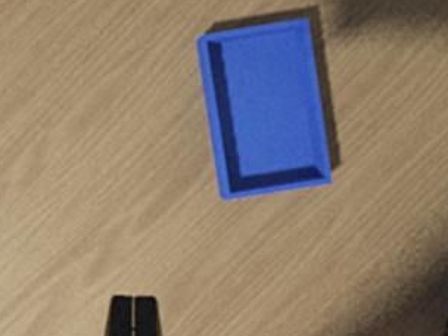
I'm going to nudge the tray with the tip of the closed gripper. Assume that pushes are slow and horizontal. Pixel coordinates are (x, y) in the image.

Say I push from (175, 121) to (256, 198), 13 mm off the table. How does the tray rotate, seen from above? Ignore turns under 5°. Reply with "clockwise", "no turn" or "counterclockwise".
counterclockwise
